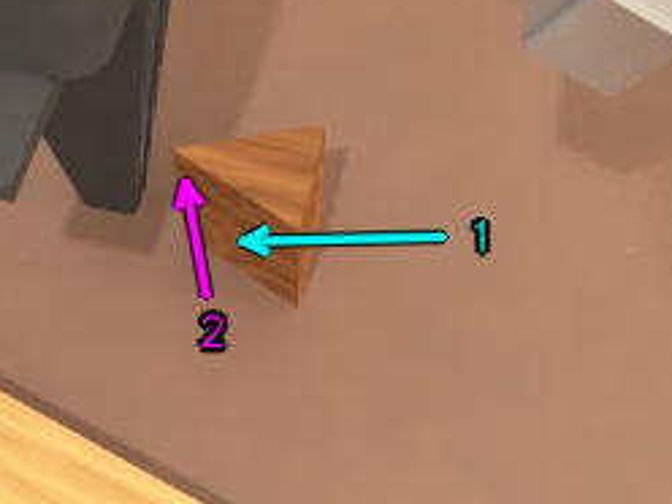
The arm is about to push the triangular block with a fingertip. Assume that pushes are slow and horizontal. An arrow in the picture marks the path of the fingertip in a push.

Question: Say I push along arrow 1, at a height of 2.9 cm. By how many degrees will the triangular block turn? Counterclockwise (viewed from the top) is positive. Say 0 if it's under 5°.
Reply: -55

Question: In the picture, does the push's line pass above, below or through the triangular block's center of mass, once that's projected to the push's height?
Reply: Below it

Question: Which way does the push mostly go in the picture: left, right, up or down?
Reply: left
